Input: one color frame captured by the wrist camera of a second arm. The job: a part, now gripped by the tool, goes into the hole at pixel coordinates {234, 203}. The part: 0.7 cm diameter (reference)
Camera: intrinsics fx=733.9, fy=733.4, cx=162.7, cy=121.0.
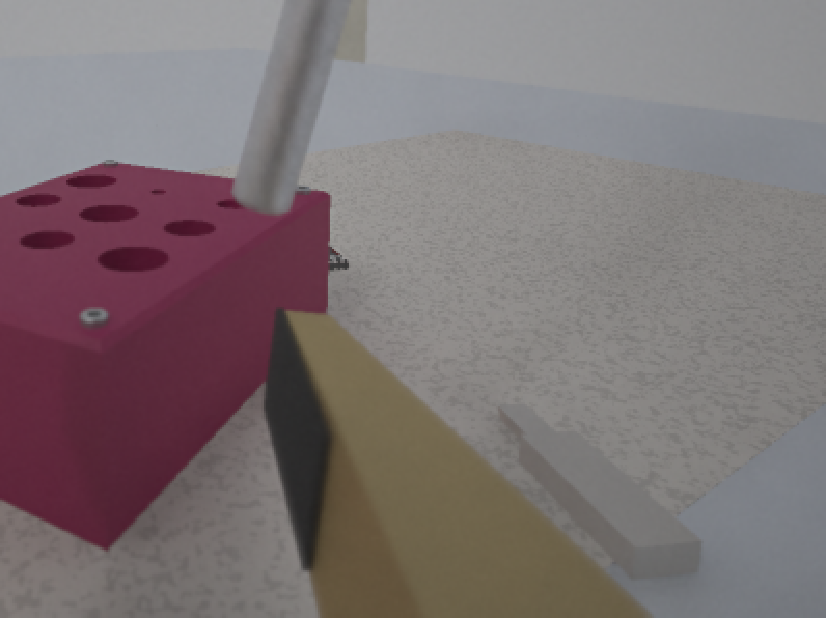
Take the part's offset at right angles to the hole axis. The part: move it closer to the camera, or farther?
Farther
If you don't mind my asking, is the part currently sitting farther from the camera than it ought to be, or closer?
closer
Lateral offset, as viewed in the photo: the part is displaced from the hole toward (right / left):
Right
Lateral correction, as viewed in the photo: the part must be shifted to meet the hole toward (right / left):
Left
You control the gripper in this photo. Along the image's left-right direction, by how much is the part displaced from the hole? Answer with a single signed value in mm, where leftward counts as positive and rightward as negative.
-4 mm
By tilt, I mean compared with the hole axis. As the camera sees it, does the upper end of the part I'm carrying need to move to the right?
No
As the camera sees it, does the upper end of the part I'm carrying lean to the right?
Yes
